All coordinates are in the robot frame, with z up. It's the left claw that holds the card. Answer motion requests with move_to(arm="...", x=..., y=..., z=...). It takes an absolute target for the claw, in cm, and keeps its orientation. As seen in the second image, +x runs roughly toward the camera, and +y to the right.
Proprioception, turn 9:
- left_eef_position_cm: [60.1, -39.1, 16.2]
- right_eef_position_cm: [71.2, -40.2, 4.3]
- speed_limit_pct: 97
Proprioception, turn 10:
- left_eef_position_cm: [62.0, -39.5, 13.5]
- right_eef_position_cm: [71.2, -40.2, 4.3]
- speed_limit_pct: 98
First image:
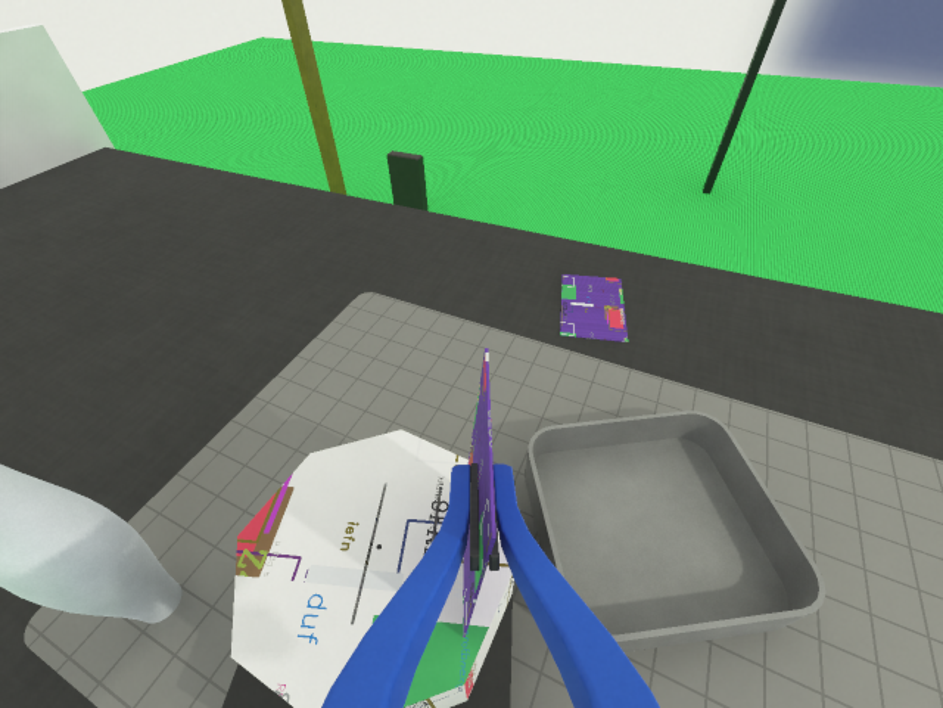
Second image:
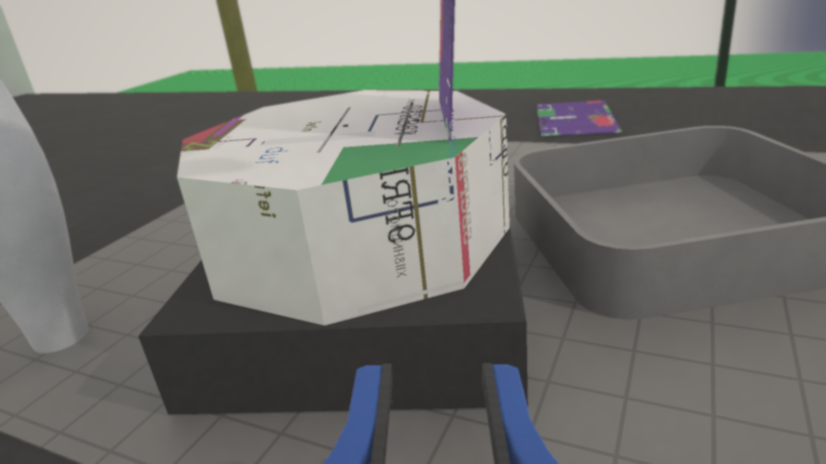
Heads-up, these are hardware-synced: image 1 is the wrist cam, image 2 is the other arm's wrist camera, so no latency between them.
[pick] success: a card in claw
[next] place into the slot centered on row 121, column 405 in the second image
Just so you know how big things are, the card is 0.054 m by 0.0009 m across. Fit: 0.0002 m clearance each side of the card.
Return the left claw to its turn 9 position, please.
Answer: move_to(arm="left", x=60.1, y=-39.1, z=16.2)

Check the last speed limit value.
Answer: 98%

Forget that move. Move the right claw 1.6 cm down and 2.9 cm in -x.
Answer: move_to(arm="right", x=68.3, y=-40.2, z=2.7)
